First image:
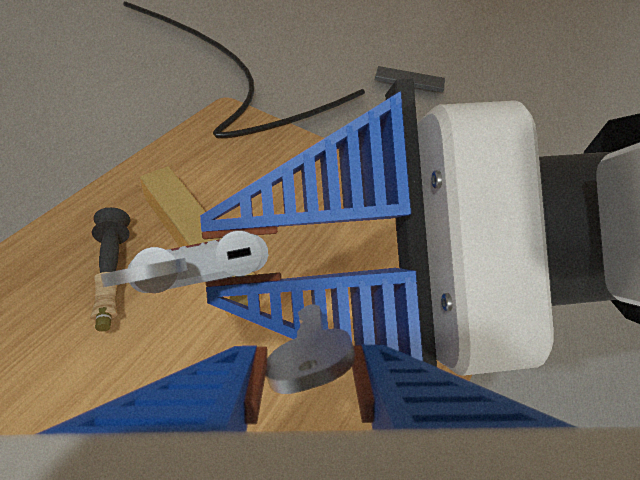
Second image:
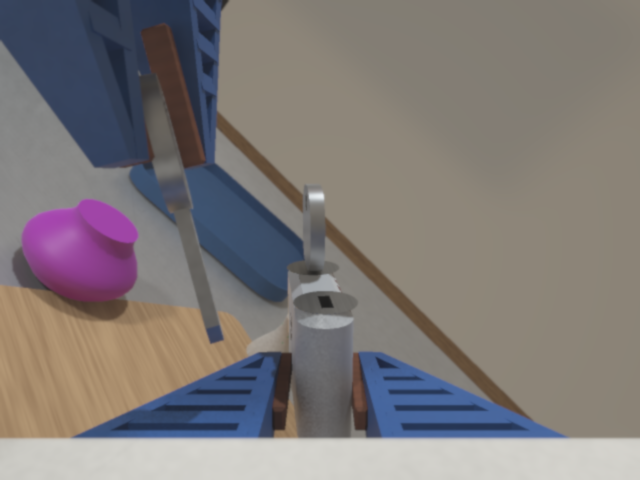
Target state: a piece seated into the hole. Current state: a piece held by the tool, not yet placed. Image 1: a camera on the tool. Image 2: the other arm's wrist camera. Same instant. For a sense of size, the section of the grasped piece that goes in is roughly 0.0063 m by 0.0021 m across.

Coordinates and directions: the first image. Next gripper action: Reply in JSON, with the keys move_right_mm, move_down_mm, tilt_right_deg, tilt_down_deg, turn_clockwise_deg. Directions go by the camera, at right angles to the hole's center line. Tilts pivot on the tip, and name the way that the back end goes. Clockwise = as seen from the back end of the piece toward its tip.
{"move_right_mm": -19.3, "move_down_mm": -15.3, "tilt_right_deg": 5, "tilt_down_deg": -14, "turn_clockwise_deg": 8}
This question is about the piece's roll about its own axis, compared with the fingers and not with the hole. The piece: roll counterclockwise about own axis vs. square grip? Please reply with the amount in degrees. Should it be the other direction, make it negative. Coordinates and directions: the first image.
18
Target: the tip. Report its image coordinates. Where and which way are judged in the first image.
(309, 308)
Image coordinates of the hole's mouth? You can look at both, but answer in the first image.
(239, 253)
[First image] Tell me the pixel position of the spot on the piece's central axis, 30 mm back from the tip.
(309, 358)
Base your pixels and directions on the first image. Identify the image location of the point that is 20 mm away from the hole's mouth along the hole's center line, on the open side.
(235, 254)
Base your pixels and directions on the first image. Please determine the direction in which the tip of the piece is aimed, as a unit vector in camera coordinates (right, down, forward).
[-0.02, -0.22, 0.97]
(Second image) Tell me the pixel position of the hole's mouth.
(325, 301)
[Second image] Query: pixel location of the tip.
(217, 340)
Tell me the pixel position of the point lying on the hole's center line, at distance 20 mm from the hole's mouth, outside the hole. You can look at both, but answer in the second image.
(326, 197)
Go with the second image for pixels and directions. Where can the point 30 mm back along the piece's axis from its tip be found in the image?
(164, 146)
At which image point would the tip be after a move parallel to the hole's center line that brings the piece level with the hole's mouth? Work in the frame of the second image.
(217, 343)
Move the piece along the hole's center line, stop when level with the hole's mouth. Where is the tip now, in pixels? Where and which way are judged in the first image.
(309, 308)
